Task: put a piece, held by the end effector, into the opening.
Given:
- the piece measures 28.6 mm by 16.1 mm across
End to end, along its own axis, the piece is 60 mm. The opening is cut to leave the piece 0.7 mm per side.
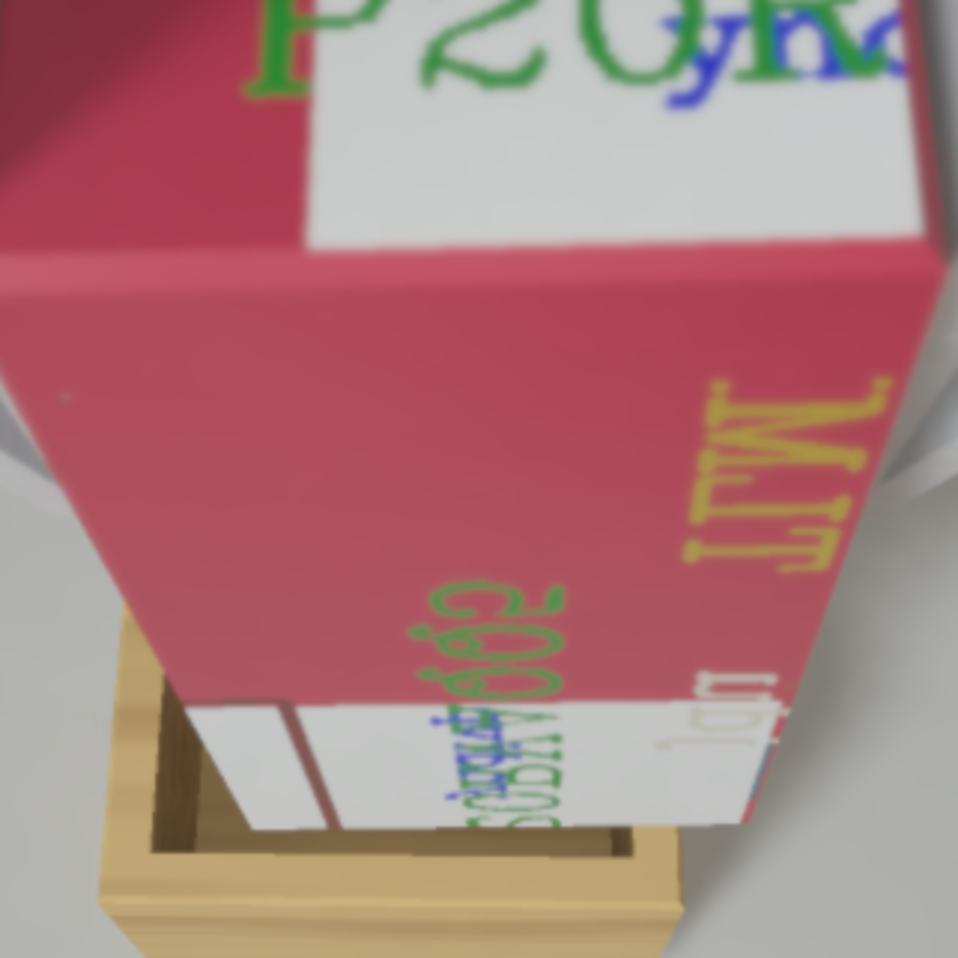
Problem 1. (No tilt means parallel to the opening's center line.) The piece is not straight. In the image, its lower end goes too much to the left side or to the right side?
right
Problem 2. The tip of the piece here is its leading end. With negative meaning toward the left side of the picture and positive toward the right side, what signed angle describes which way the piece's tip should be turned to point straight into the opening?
-2°
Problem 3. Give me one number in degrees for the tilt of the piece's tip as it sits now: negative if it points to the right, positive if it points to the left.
-2°
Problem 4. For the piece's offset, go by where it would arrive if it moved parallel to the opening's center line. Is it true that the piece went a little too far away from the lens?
No
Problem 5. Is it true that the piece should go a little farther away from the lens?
Yes
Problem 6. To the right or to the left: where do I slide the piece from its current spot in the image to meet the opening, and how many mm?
To the left, 6.4 mm
